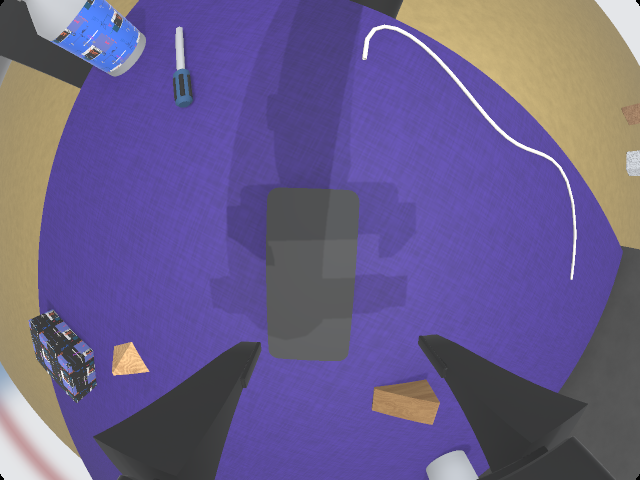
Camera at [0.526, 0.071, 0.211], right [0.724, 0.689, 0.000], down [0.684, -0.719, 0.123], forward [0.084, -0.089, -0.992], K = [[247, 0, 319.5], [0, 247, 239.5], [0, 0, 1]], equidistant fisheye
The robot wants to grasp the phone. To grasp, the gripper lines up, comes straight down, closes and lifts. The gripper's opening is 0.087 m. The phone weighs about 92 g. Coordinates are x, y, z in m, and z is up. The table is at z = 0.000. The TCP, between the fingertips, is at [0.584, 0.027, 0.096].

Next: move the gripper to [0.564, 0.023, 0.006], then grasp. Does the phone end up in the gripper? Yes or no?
Yes

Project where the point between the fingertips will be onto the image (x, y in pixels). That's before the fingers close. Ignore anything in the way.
[313, 280]

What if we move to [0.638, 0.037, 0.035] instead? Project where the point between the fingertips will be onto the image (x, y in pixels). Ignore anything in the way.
[390, 336]

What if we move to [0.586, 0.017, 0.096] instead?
[332, 359]
